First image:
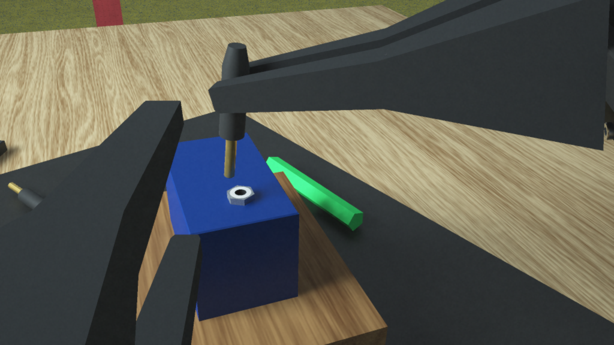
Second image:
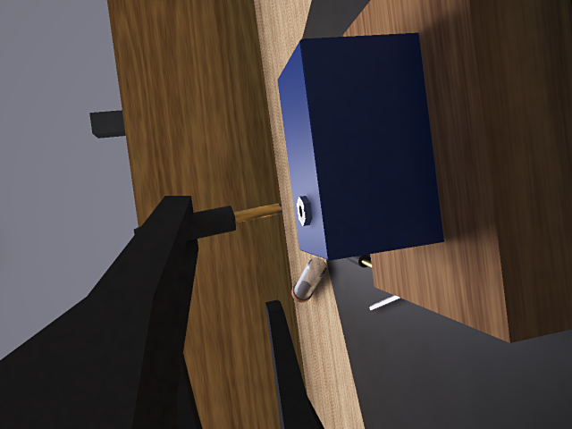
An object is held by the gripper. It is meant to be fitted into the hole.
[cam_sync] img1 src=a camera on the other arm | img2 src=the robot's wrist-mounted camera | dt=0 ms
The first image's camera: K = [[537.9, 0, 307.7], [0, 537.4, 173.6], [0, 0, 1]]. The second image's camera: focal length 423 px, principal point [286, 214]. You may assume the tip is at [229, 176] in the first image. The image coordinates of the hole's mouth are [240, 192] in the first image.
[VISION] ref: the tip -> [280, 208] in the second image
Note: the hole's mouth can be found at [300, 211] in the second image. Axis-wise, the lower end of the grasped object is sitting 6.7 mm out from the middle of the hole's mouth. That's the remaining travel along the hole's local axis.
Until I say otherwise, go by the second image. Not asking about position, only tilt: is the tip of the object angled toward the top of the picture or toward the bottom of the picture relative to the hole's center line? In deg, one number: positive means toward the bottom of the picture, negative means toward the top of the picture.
-4
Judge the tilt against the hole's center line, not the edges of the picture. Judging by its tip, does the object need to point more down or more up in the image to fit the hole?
down
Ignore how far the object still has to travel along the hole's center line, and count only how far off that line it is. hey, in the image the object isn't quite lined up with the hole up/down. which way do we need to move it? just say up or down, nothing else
down
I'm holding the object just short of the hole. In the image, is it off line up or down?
up
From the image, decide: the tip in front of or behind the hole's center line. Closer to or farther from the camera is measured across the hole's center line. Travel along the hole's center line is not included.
behind
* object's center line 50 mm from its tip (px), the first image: [236, 49]
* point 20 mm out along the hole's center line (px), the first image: [238, 146]
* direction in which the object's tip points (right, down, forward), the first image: [-0.13, 0.84, 0.53]
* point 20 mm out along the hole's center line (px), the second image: [246, 218]
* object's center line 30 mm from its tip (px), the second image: [198, 224]
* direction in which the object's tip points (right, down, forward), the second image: [0.94, -0.20, 0.28]
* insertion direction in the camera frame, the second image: [0.97, -0.13, 0.20]
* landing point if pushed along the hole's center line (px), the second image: [297, 205]
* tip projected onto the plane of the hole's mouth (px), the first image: [230, 191]
